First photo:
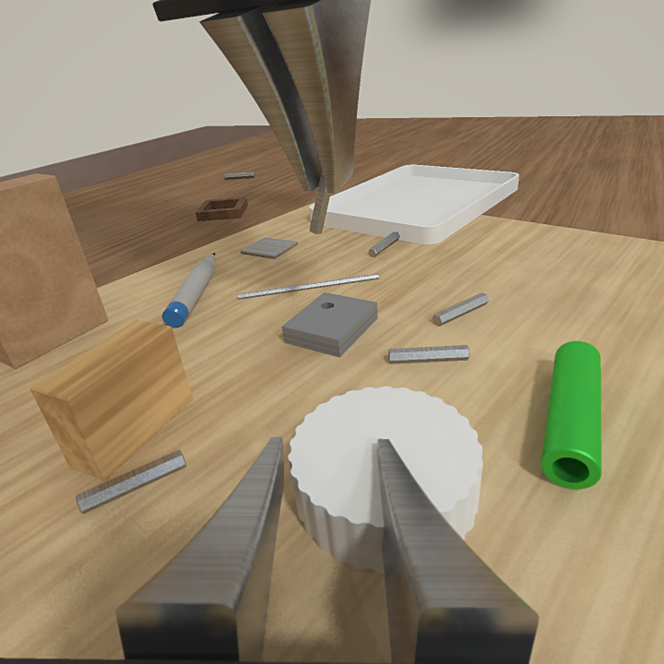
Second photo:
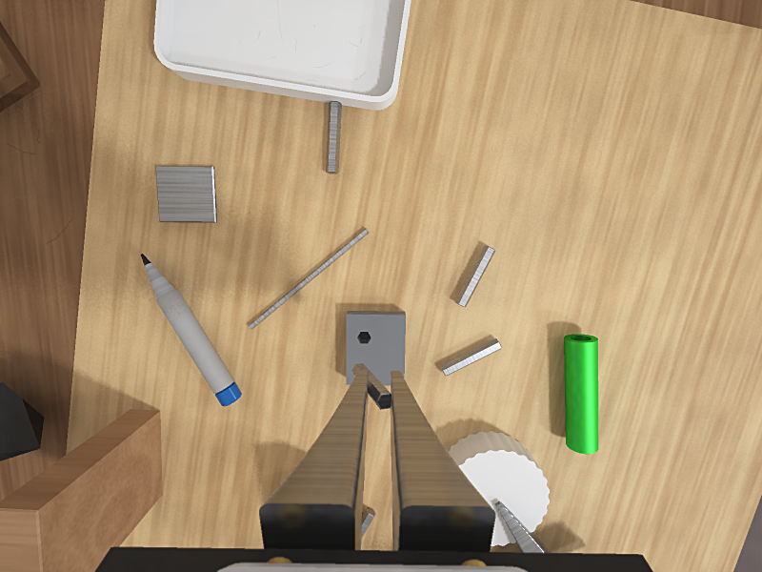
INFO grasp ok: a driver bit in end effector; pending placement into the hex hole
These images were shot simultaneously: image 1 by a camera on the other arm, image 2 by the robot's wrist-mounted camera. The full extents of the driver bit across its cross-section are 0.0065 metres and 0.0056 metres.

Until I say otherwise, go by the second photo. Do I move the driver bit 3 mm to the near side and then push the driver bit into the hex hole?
No. Tilt the driver bit's tail end 18° left and 5° to the far side, pivoting on its leading end. Then make that move, and slide it straight in.
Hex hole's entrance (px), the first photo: [327, 305]
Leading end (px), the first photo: [315, 231]
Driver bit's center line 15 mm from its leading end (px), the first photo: [322, 200]
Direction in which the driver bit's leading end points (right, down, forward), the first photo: [-0.21, 0.76, 0.62]
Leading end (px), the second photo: [359, 369]
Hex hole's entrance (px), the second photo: [364, 337]
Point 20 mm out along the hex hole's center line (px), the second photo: [362, 349]
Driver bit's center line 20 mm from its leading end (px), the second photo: [373, 387]
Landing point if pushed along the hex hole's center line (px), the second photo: [363, 342]
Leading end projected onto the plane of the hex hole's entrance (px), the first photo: [323, 307]
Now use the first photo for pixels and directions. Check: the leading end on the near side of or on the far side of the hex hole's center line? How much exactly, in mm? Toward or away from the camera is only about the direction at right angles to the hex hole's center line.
Near side, 2 mm
